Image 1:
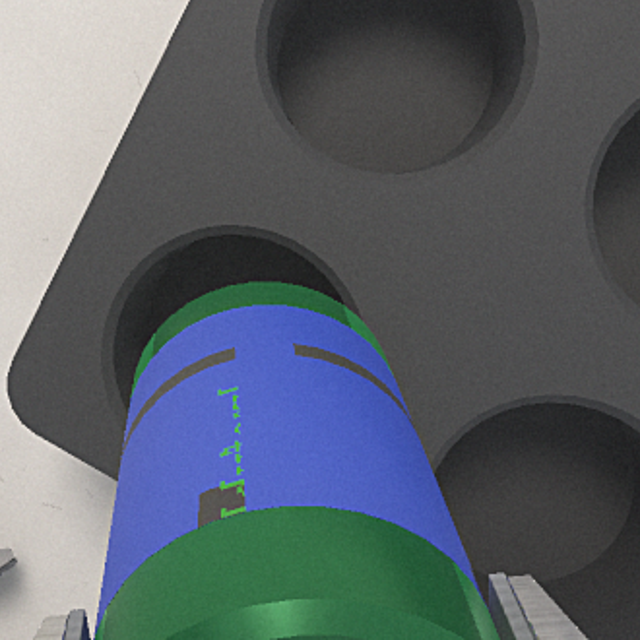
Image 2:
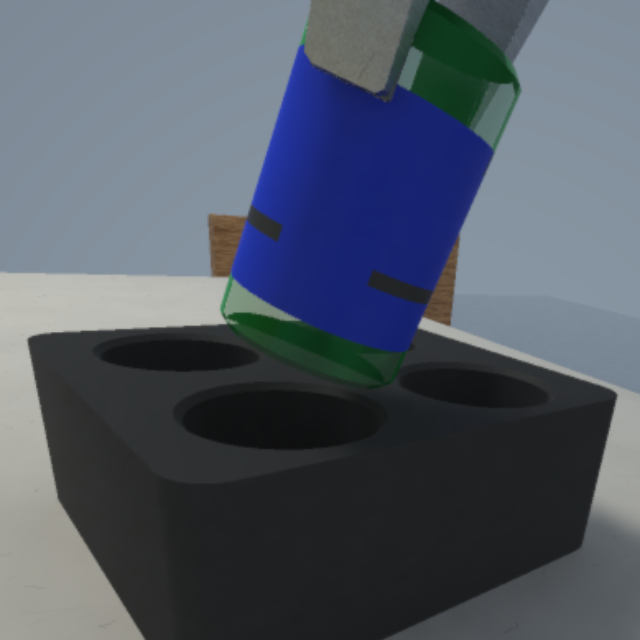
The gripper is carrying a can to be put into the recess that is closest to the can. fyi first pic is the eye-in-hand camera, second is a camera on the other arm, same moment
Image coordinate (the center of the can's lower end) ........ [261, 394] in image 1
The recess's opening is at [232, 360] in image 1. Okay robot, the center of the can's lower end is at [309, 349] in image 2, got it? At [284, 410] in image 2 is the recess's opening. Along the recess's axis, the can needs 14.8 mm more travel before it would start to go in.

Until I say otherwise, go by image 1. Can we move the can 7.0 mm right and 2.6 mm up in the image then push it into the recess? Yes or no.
No. That move goes the wrong way. Swing the can's back end 8 deg left and 17 deg up in the image, pivoting on its leading end. Shift the can 7.0 mm left and 2.6 mm up in the image. Then guide it straight in.
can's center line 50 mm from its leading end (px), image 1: [287, 623]
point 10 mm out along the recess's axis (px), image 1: [225, 372]
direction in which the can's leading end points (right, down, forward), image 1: [-0.01, -0.30, 0.95]
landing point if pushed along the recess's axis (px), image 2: [308, 405]
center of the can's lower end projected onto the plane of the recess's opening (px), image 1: [268, 375]
